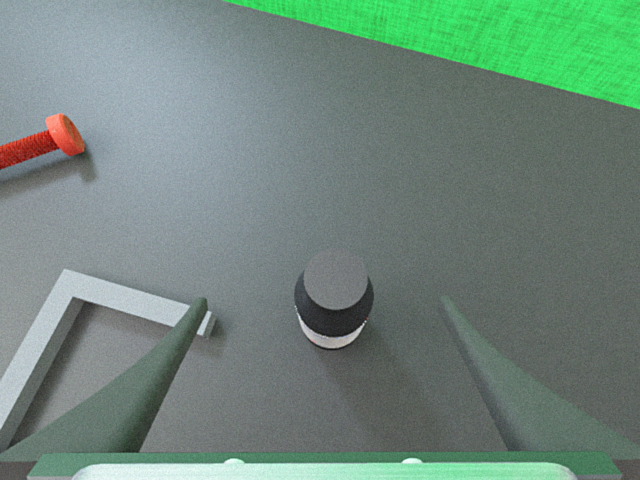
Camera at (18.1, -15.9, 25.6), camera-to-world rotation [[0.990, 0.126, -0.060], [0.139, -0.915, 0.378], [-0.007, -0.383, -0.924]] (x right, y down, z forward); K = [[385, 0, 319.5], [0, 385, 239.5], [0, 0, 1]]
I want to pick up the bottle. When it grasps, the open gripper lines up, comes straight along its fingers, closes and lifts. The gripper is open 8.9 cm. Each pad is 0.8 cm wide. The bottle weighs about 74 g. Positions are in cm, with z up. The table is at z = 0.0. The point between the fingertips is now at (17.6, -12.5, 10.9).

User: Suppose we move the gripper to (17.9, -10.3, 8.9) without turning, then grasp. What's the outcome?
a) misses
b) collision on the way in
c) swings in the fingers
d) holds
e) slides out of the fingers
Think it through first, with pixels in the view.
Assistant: Open fingertips: (238, 267) and (432, 266)
Their height above the table: 8.9 cm
Way in: clear.
The fingers overlap it by 1.2 cm from their tips.
Width at the pads: 2.7 cm
Once gripped, the pads press on it head-on.
Weight: about 74 g
Center of mass: (332, 304)
The pads can hold that.
Answer: d
